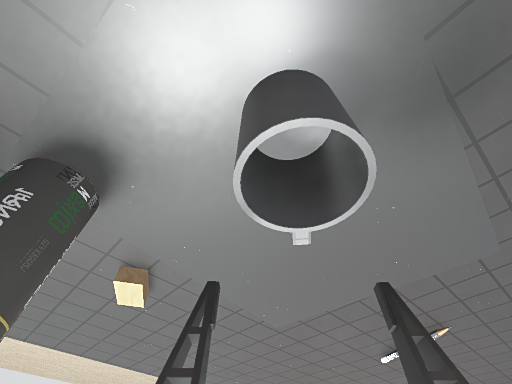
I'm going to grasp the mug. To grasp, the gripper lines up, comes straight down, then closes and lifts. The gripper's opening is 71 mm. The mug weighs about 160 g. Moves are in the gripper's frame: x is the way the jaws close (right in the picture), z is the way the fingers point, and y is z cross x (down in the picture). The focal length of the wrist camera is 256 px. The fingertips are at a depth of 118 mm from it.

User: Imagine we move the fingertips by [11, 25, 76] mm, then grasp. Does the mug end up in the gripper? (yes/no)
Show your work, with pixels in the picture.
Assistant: Open fingertips: [249, 210] and [344, 211]
Their height above the table: 34 mm
Way in: clear.
The fingers overlap it by 30 mm from their tips.
Width at the pads: 12 mm
Once gripped, the pads press on it about 5° from head-on.
Weight: about 160 g
Center of mass: [294, 151], 51 mm horizontally from the middle of where it's gripped
The pads can hold that.
Answer: yes

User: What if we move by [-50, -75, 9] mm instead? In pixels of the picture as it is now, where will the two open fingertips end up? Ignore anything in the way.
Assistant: [38, 123] and [267, 123]

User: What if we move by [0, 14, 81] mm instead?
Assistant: [235, 194] and [331, 194]
